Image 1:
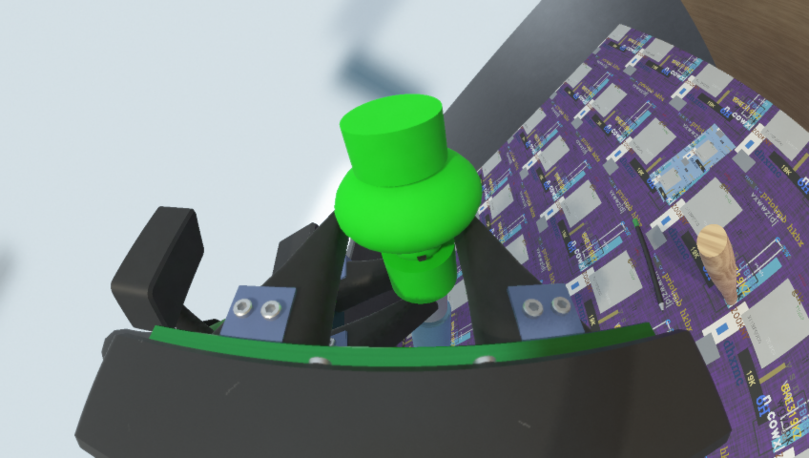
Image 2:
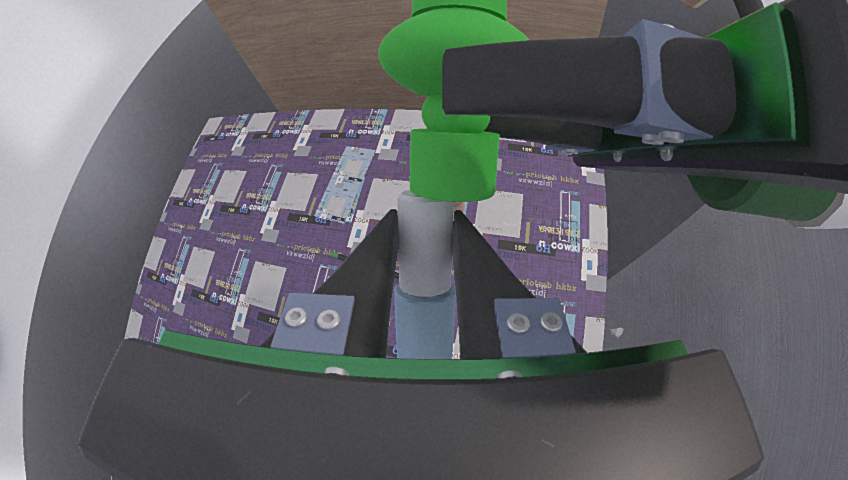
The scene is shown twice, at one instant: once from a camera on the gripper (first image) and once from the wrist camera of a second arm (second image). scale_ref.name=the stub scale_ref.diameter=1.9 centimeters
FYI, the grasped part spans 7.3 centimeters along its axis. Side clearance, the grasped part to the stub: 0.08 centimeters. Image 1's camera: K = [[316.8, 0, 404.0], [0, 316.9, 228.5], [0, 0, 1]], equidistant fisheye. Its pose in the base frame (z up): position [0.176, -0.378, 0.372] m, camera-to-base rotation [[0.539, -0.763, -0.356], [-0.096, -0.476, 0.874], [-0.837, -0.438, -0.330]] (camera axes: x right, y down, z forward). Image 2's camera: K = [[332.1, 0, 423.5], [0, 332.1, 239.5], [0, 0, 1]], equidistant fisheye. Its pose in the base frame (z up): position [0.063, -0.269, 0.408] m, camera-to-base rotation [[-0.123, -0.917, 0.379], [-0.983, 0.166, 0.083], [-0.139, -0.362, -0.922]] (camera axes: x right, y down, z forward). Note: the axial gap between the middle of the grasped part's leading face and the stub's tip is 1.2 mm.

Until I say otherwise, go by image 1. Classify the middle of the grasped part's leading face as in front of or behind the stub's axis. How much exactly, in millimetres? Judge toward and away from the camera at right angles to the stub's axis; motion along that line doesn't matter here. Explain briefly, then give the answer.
Image 1: leading end at (423, 276), stub at (425, 262)
Image 2: leading end at (452, 190), stub at (425, 192)
Let g be the gap along the axis, d the offset away from image 1's camera, and s the offset to the right in image 1
s ≈ -1.2 mm
In image 1 it looks -5.7 mm out along the axis: 0.69 g + 0.72 d = -5.7
In image 2 it looks 0.8 mm out along the axis: 0.98 g + 0.02 d + 0.17 s = 0.8
Solving: g = 1.2 mm, d = -9.1 mm
Answer: 9.1 mm in front
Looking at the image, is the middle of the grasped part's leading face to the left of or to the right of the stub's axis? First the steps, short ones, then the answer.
Leading end at (423, 276), stub at (425, 262)
Gap along the axis ≈ 1.2 mm
Pushed straight on, it lands at (424, 278)
Its miss has a component of 2.9 px to the left
Scale that way ≈ 2.3 px/mm
Offset = 2.9 / 2.3 = 1.3 mm
Answer: left
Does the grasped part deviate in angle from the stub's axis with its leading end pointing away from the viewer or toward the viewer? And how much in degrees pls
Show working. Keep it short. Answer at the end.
If it were straight, the grasped part would be seen about 41° from end-on
It's seen about 40° from end-on
Its rear end leans 41 - 40 = 1° toward the viewer, so its leading end points away from the viewer
Answer: 1 deg away
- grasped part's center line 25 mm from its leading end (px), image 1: (415, 233)
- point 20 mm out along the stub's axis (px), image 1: (422, 228)
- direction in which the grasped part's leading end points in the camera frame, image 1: [0.17, 0.73, 0.66]
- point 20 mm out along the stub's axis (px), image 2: (425, 133)
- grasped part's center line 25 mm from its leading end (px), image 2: (455, 114)
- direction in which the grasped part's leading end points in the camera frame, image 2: [-0.03, 0.93, 0.38]
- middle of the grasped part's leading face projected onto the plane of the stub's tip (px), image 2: (452, 194)
